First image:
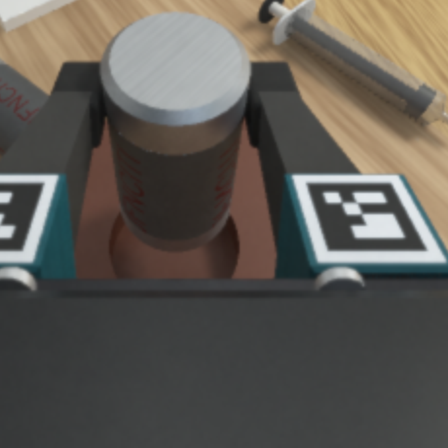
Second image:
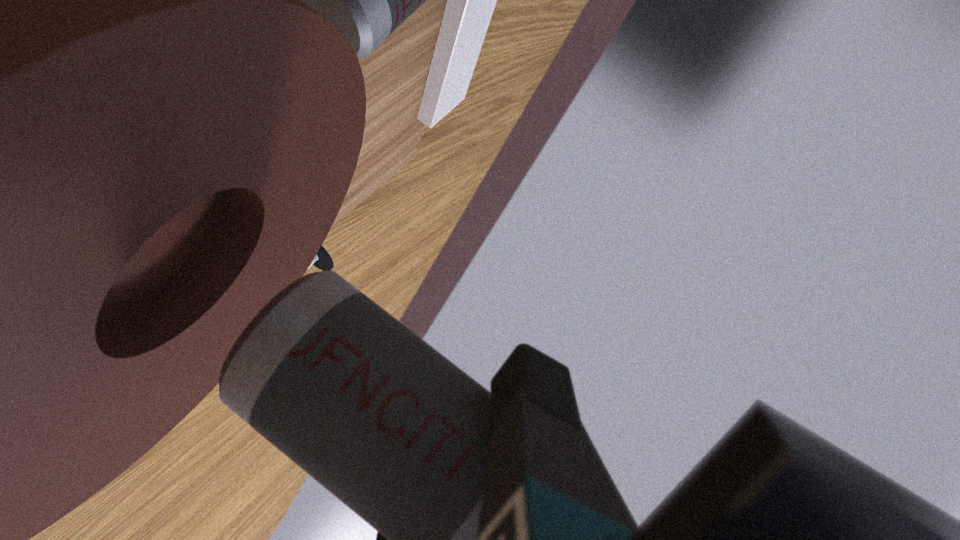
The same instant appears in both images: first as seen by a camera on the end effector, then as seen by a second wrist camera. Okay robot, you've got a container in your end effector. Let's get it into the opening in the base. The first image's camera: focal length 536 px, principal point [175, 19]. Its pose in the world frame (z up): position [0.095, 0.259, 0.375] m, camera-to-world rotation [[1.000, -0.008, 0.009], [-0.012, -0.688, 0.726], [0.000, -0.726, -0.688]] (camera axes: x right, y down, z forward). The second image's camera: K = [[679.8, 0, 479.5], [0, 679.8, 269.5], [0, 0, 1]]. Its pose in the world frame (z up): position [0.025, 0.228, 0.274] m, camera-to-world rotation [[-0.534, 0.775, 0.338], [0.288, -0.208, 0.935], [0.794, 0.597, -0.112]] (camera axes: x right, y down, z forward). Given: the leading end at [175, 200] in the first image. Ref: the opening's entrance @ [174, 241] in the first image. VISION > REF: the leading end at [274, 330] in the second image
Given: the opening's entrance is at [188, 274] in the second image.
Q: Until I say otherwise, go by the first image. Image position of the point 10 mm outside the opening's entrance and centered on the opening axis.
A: [174, 225]
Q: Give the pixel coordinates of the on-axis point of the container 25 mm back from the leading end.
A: [175, 149]
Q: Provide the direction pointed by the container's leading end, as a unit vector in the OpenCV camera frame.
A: [0.00, 0.72, 0.69]
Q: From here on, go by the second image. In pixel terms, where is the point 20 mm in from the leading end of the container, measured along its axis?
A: [358, 397]
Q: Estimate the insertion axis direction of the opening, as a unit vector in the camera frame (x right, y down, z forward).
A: [-0.79, -0.60, 0.11]
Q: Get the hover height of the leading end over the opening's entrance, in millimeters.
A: 18
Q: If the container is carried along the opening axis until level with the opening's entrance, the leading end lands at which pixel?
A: [200, 271]
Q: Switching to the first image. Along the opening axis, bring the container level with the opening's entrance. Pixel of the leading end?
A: [175, 229]
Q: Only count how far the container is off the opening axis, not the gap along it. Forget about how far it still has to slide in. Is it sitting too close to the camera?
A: No
